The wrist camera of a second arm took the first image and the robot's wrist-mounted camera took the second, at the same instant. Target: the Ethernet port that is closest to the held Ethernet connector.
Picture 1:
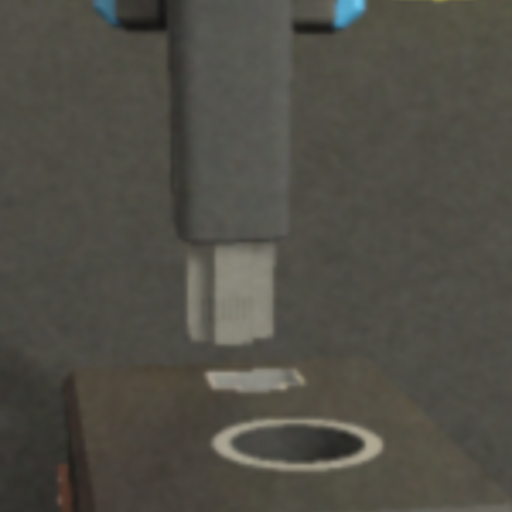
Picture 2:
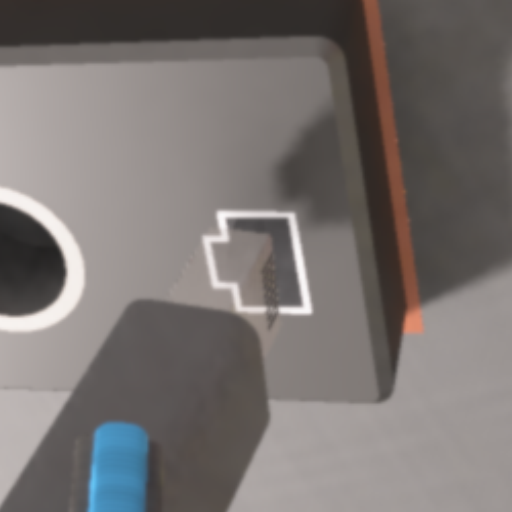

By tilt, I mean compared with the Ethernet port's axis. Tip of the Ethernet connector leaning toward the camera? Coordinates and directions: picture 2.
Yes
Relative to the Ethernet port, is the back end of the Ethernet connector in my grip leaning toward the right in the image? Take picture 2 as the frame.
No
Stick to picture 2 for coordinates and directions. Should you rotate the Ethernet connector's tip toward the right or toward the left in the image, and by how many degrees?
Toward the left, 8°
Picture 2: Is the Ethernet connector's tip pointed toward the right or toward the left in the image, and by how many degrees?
Toward the right, 8°
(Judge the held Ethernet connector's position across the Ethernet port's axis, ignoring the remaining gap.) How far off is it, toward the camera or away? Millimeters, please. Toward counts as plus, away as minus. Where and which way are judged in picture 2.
+3.4 mm
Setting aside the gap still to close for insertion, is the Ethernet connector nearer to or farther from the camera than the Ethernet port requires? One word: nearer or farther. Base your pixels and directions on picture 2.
nearer
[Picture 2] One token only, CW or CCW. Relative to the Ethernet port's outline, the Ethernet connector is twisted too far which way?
CW
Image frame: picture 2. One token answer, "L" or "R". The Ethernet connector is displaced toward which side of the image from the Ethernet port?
L
